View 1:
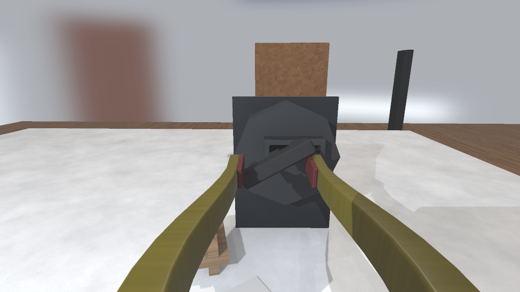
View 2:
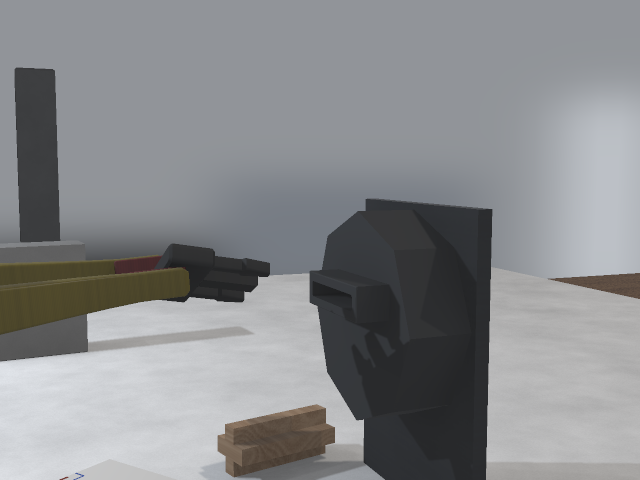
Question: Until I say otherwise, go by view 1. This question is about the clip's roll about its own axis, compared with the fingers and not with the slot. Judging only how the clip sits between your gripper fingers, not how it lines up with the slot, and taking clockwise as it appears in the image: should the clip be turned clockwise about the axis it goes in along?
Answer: Yes
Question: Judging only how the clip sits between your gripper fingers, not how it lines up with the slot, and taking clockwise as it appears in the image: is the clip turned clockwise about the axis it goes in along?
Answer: No
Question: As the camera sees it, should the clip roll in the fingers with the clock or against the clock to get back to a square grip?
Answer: with the clock
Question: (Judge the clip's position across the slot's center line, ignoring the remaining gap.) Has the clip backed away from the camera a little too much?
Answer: No
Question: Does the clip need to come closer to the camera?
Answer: No.
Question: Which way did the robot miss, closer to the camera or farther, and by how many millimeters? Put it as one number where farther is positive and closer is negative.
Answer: -9 mm
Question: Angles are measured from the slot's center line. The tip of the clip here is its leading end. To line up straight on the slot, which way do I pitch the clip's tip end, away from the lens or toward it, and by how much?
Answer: Toward the lens, 9°
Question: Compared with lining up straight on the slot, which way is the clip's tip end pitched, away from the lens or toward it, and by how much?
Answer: Away from the lens, 9°
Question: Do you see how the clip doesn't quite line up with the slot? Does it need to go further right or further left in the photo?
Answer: It needs to go further right.
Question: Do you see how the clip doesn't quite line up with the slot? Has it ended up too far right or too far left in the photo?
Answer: It's ended up too far left.
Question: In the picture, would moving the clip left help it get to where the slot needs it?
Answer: No
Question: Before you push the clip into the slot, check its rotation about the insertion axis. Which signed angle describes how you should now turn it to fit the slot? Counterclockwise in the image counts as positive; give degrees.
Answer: -29°
